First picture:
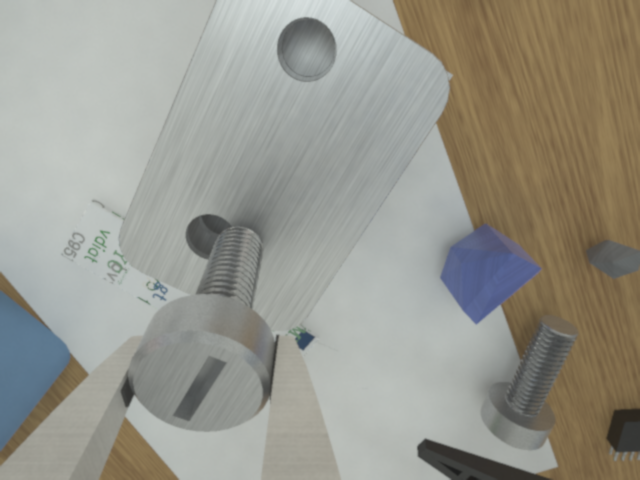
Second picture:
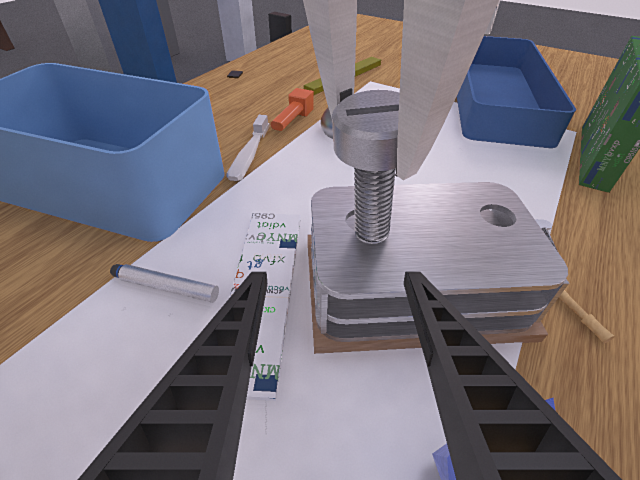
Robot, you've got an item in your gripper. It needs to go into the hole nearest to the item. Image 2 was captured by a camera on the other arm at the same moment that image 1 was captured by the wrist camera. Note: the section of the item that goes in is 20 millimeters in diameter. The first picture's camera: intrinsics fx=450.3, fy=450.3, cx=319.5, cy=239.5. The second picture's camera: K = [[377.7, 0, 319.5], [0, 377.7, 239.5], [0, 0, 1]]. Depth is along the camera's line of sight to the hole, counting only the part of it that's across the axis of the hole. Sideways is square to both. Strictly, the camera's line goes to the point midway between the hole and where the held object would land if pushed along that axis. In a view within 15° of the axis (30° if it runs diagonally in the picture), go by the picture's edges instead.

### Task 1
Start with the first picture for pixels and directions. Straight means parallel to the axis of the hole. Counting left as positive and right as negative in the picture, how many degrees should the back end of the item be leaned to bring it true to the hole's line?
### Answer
3°
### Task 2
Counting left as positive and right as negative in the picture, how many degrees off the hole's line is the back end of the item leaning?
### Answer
-3°
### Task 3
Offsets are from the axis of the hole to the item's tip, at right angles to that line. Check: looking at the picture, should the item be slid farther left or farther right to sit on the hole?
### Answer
Farther left
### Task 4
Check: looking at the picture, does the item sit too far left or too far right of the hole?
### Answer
Too far right
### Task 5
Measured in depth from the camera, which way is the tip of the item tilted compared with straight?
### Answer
Toward the camera
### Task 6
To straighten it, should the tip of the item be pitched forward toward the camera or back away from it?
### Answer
The tip should be pitched back away from the camera.
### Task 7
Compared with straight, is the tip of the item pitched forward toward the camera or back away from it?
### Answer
The tip is pitched forward toward the camera.
